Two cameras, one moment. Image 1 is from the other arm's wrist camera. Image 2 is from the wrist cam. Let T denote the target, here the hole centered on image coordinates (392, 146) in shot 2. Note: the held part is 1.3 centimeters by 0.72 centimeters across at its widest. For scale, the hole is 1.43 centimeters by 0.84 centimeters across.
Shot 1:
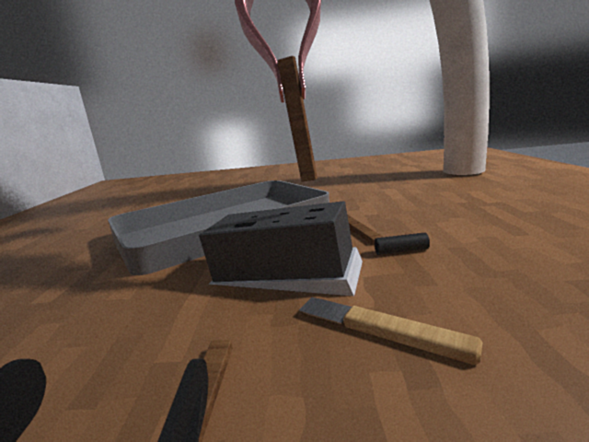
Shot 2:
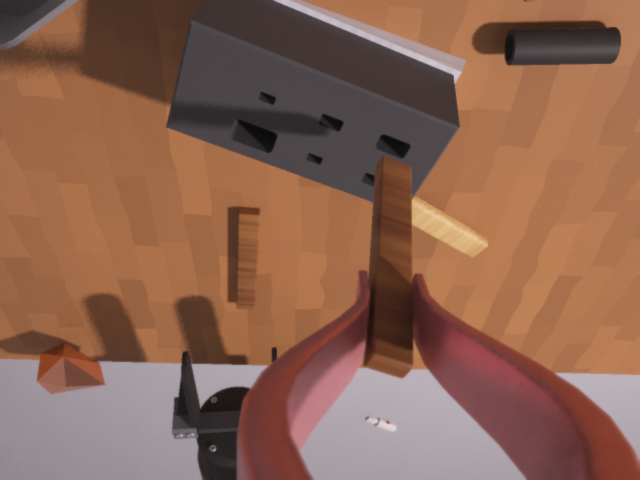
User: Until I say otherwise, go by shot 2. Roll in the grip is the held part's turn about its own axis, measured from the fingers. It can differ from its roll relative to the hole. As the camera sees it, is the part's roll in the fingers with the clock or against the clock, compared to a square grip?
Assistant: with the clock
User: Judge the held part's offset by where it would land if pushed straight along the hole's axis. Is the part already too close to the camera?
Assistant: Yes
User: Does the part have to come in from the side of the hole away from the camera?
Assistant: No
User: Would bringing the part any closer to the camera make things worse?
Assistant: Yes
